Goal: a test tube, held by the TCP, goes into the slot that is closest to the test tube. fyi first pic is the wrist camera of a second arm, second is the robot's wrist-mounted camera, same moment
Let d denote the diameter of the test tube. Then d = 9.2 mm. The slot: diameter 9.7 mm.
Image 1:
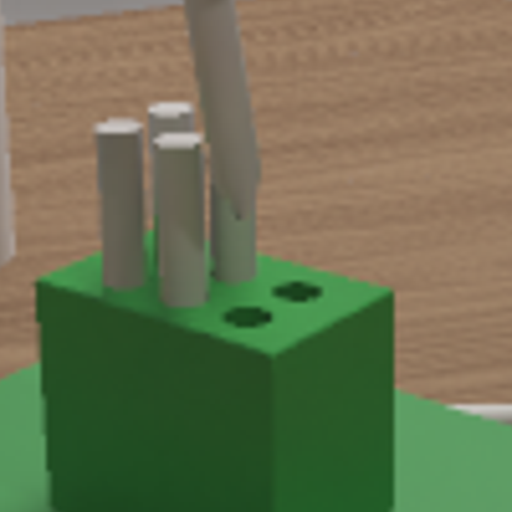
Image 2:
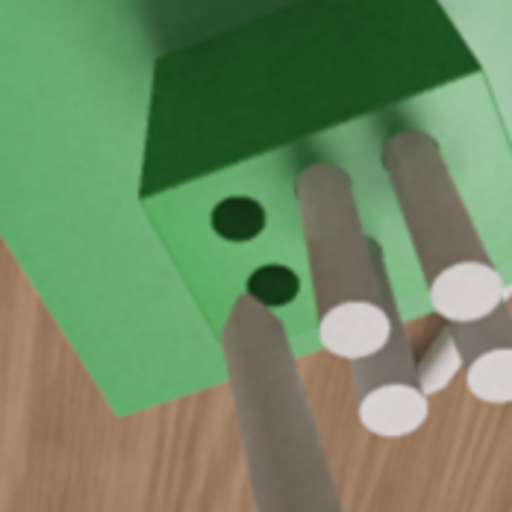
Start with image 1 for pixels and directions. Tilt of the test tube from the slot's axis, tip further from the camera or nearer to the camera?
nearer
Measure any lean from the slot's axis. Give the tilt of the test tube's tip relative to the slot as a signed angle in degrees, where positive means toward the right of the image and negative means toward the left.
+7°
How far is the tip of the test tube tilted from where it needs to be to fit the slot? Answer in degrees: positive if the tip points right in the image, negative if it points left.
+7°
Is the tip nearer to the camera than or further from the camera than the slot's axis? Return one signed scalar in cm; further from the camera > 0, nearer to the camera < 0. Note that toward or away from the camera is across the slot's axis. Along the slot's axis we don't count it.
-0.01
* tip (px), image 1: [243, 219]
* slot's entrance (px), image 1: [247, 316]
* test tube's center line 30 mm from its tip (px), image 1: [218, 61]
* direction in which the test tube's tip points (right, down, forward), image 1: [0.19, 0.95, 0.23]
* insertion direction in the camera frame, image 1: [0.07, 0.94, 0.32]
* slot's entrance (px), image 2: [238, 219]
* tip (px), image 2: [243, 298]
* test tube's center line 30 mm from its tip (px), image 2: [286, 462]
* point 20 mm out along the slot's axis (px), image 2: [243, 301]
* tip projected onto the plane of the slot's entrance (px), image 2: [238, 218]
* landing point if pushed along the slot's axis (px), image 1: [246, 317]
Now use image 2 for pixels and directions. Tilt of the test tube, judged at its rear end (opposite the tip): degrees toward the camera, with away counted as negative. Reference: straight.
4°
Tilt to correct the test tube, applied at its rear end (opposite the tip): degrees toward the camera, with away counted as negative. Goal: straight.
-4°
